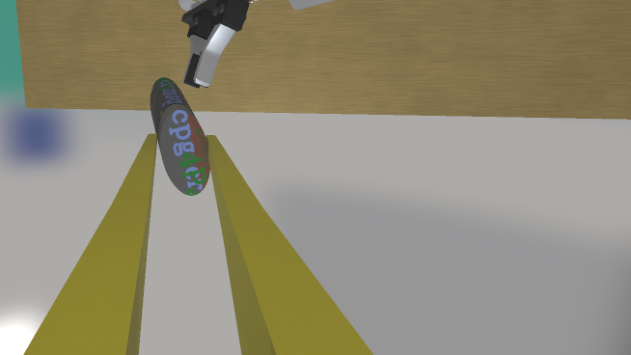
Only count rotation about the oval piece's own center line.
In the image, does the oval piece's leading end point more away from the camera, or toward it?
Away
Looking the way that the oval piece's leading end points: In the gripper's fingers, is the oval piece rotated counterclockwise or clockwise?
Counterclockwise
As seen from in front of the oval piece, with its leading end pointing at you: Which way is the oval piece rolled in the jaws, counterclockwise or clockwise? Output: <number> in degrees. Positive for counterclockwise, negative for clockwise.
-13
